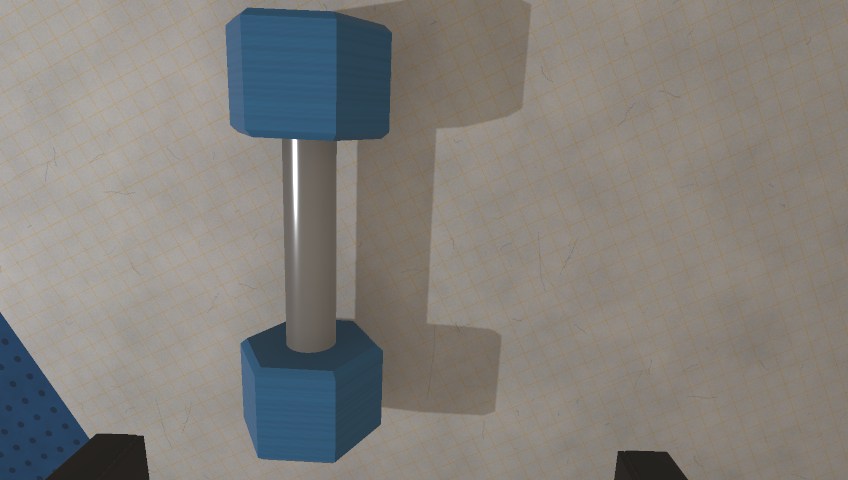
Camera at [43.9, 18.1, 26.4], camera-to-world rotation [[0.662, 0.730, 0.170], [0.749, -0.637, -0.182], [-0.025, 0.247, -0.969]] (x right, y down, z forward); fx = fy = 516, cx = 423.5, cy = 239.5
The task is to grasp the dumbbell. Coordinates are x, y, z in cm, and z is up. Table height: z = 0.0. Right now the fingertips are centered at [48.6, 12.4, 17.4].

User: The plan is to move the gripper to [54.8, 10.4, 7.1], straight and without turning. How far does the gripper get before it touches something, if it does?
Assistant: All the way
